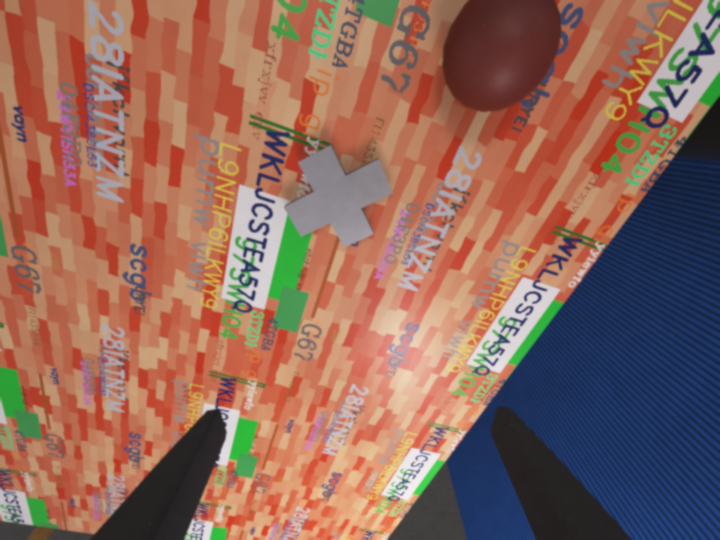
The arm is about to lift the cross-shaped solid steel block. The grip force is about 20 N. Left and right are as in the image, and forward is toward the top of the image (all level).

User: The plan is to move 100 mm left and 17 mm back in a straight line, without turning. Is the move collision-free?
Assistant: Yes
